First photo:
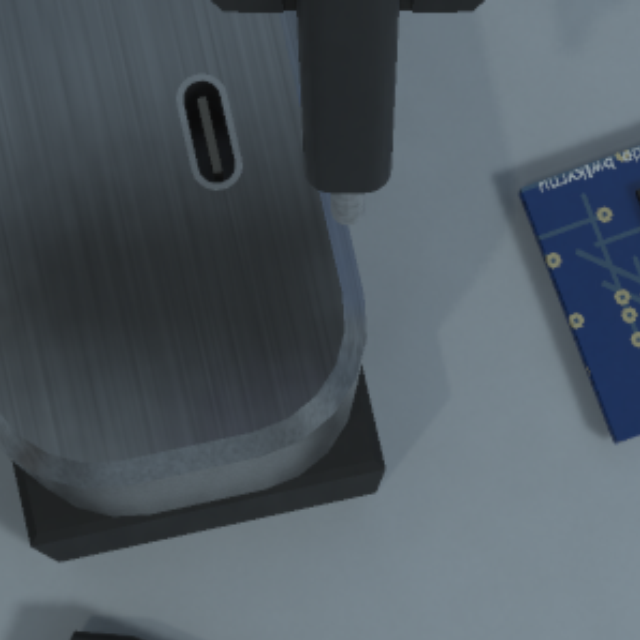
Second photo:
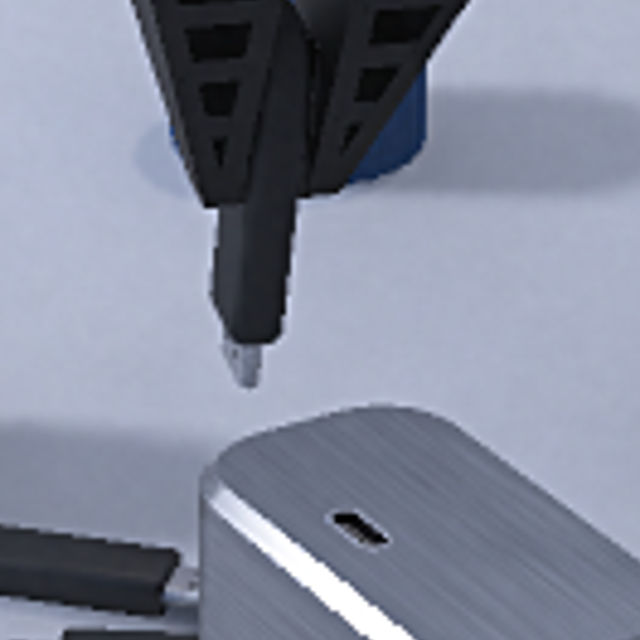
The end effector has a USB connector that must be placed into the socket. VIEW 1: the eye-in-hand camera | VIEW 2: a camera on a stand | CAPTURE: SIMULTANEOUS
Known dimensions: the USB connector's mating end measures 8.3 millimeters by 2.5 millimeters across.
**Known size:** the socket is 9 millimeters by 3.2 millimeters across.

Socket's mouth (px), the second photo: (359, 529)
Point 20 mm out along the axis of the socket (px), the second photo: (361, 370)
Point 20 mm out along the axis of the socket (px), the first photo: (196, 48)
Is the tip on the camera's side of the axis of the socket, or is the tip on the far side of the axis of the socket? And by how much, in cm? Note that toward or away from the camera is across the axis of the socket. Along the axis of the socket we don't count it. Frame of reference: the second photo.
Far side, 0.49 cm
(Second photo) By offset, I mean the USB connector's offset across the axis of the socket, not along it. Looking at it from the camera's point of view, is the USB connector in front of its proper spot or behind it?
behind
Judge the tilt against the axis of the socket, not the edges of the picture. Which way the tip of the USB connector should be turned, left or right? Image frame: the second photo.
It should be turned to the right.
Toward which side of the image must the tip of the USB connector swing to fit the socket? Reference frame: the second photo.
Right
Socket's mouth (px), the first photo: (209, 132)
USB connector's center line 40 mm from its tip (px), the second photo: (273, 68)
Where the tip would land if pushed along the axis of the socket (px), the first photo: (341, 235)
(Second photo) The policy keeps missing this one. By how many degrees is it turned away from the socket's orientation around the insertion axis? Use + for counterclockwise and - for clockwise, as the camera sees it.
-12.8°
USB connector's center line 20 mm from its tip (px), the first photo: (347, 25)
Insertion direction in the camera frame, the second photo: [-0.02, 0.87, 0.49]
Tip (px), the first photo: (347, 176)
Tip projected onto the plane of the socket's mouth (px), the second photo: (240, 508)
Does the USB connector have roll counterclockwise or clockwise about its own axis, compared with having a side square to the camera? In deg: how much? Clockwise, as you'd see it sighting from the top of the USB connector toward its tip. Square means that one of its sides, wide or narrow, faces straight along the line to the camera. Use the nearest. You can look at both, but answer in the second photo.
Unclear from this view: somewhere between 2.0° clockwise and 29.0° counterclockwise. A closer look or another angle would help.
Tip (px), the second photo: (239, 367)
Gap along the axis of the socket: 1.77 cm
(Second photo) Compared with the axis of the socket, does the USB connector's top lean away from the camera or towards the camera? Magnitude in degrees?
Towards, 10.9°
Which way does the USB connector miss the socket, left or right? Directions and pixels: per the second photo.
left
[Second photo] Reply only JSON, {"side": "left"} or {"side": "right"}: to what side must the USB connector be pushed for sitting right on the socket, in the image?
{"side": "right"}
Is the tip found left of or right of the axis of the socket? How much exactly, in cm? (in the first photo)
Right, 1.08 cm
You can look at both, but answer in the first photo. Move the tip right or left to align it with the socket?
Left
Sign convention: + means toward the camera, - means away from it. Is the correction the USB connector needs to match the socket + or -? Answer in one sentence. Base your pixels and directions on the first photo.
The correction is -.
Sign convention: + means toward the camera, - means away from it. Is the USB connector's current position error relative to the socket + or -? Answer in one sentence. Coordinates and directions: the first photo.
The error is +.
